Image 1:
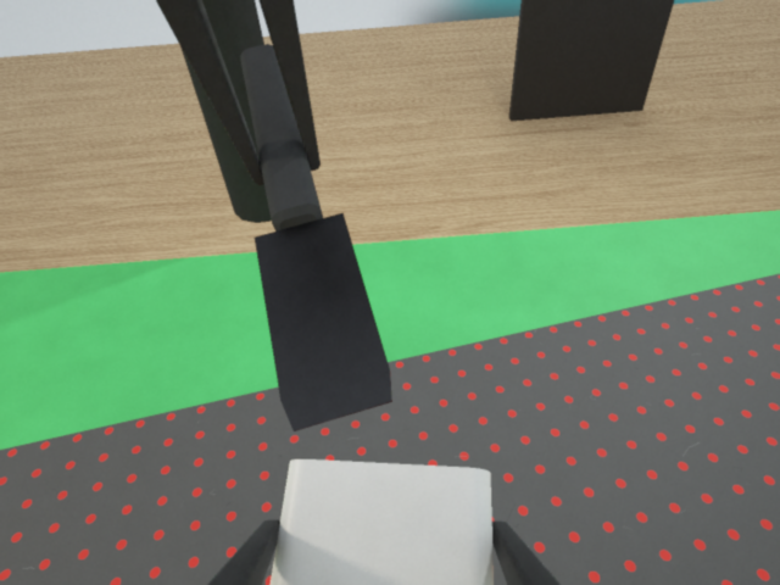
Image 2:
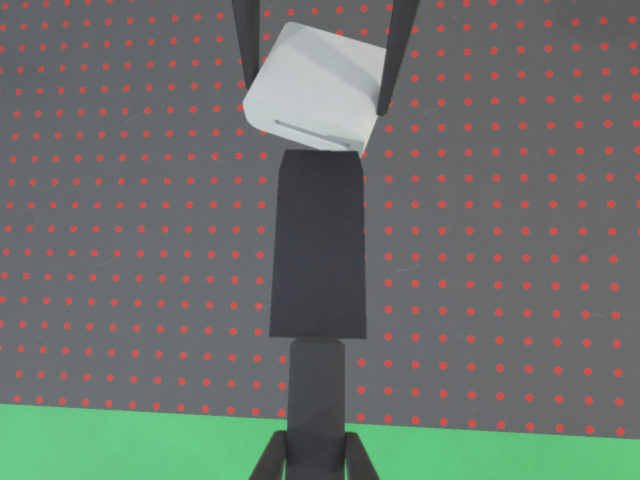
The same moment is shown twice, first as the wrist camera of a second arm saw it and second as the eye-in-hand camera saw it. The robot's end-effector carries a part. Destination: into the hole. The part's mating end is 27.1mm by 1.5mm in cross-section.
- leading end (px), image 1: (343, 416)
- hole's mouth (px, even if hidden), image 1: (376, 470)
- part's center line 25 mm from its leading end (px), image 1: (322, 325)
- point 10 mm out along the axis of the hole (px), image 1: (379, 428)
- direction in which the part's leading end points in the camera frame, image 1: [0.27, 0.81, -0.53]
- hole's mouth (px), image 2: (311, 134)
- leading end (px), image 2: (321, 150)
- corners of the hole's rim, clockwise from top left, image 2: (274, 120), (349, 144), (348, 149), (275, 125)
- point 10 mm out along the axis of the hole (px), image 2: (301, 157)
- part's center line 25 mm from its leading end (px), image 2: (320, 221)
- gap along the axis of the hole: 10 mm
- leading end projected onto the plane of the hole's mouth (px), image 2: (332, 126)
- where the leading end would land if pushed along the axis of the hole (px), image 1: (337, 461)
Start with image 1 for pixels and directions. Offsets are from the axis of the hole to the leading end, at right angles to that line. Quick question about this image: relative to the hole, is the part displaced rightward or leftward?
It's displaced leftward.
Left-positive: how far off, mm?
9 mm
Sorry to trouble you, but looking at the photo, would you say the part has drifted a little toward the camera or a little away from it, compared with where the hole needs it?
toward
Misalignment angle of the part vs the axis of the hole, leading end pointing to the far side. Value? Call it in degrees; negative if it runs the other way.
-5
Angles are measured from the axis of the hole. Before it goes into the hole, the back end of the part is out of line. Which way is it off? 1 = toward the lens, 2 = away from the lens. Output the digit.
2
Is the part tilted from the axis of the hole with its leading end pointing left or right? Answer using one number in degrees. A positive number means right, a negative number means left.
19
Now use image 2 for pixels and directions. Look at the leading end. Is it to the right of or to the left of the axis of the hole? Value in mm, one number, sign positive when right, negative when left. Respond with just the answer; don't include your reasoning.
5
